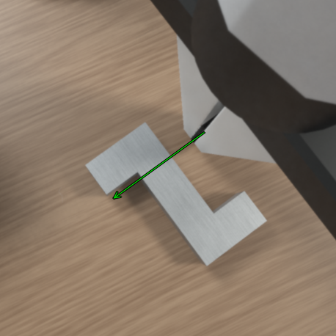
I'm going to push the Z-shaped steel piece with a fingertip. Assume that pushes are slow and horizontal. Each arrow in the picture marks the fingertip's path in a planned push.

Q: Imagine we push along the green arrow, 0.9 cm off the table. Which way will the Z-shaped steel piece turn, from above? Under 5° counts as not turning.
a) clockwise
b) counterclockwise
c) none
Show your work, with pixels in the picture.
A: The push goes from (204, 132) to (114, 197).
In the picture, it goes mostly left.
The center of mass is at (173, 193).
The push's line passes above the center of mass.
Pushing left, above the center of mass, turns it counterclockwise.
Answer: b
